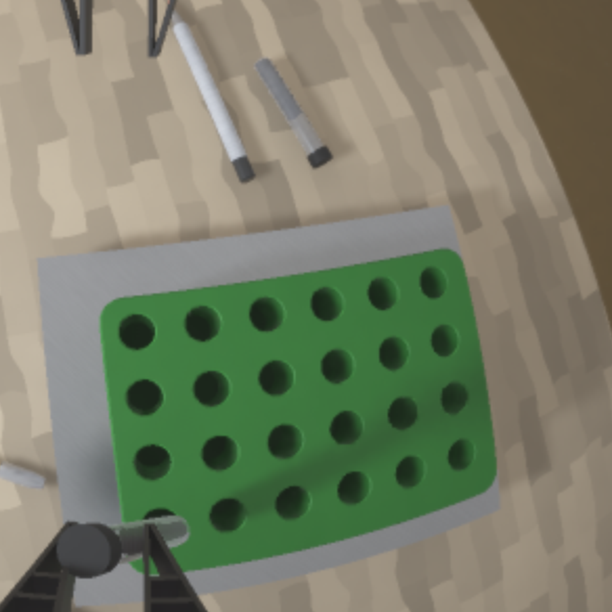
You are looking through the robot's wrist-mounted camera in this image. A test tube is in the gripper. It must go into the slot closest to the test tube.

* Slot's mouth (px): [160, 525]
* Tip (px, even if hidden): [174, 530]
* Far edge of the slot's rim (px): [163, 541]
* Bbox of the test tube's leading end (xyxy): [160, 516, 189, 544]
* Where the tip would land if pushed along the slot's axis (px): [172, 521]
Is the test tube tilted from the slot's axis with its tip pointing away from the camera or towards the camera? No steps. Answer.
Away
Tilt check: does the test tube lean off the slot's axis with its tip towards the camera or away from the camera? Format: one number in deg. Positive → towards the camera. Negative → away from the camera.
-15
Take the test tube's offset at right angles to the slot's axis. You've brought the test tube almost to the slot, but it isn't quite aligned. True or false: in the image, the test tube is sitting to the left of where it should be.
False
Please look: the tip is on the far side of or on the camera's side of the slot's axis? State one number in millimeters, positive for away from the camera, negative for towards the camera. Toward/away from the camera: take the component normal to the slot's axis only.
-0.8
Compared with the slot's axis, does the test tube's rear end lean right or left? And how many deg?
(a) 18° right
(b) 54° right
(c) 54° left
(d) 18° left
d
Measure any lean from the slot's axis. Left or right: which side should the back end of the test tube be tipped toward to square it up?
Right
